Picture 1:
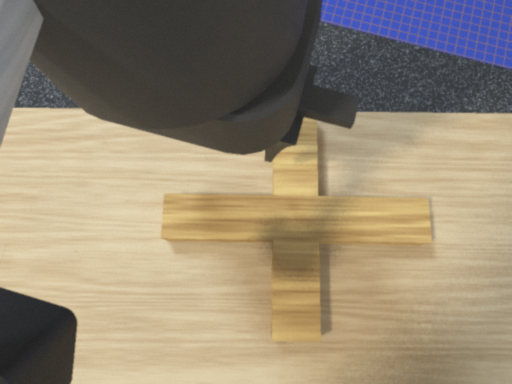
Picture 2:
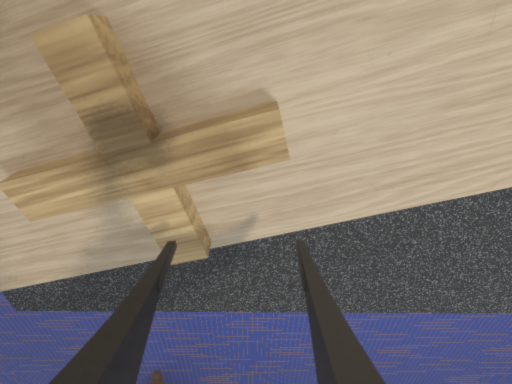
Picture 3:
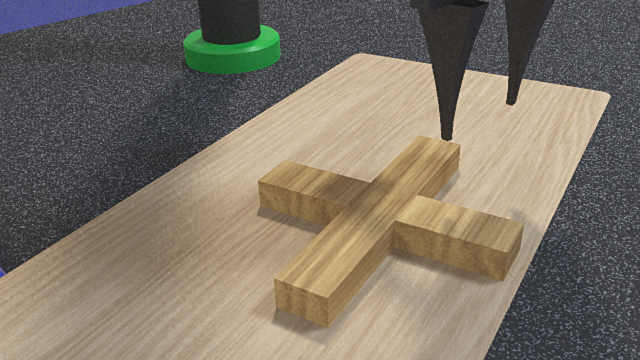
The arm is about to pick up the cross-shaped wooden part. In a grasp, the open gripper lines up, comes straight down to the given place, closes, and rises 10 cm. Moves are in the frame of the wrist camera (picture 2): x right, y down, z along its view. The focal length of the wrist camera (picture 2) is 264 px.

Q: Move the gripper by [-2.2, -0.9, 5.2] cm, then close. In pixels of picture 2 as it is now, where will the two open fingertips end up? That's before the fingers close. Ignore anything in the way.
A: [166, 215] and [251, 214]

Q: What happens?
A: A finger hits the cross-shaped wooden part on the way in.
